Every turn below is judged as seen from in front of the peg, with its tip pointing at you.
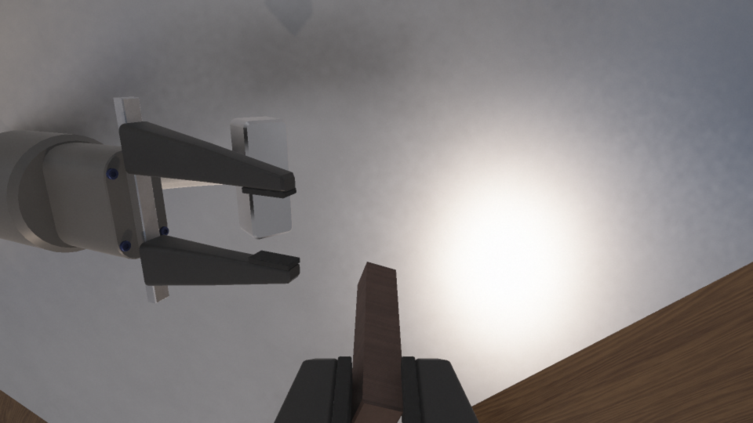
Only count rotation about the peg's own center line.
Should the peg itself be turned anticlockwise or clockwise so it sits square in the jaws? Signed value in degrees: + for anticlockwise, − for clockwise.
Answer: -19
